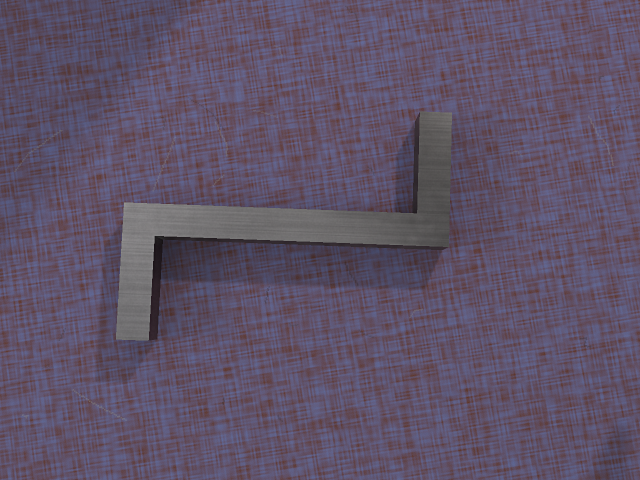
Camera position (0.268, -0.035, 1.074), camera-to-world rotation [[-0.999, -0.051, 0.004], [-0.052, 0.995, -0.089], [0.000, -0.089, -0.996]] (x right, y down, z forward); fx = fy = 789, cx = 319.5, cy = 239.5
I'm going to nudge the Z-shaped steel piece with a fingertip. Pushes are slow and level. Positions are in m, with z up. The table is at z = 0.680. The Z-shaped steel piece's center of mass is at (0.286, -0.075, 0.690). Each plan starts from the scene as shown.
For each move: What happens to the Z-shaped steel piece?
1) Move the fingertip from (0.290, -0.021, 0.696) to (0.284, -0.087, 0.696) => It slides along with almost no turn.
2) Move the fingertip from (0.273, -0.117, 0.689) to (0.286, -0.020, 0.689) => It slides, and turns clockwise by about 35° (seen from above).
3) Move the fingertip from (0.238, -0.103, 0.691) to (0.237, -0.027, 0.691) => It slides, and turns clockwise by about 30° (seen from above).
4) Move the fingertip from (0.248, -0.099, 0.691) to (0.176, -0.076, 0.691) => It slides, and turns clockwise by about 15° (seen from above).
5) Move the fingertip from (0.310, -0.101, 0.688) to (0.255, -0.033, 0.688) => It slides, and turns counterclockwise by about 30° (seen from above).
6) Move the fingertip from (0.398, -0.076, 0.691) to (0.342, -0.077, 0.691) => It slides along with almost no turn.
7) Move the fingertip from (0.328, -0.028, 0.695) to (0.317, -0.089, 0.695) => It slides, and turns clockwise by about 15° (seen from above).
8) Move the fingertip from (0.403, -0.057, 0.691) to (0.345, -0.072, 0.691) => It slides along with almost no turn.
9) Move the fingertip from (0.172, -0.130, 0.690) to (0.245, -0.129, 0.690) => It slides, and turns counterclockwise by about 15° (seen from above).
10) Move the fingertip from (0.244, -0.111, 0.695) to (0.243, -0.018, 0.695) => It slides, and turns clockwise by about 35° (seen from above).
